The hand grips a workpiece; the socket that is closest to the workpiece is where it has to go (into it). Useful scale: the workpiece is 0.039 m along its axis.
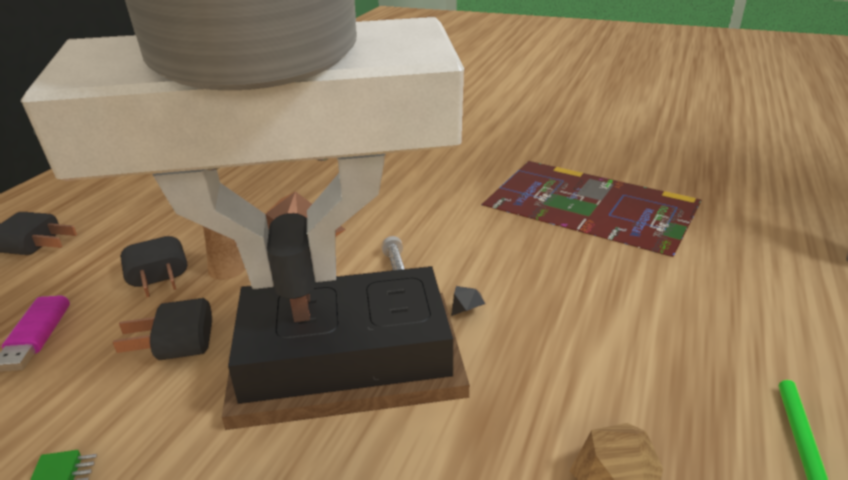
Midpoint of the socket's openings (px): x=307, y=311
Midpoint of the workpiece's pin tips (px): x=302, y=311
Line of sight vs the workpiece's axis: 53 deg

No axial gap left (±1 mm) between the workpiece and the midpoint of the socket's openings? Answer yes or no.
Yes
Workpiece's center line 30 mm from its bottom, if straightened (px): x=292, y=250
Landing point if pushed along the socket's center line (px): x=302, y=311
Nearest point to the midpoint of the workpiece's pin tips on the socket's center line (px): x=307, y=310

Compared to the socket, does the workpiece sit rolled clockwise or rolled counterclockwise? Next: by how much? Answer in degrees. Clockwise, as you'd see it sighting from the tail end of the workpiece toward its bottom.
0 deg
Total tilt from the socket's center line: 1 deg
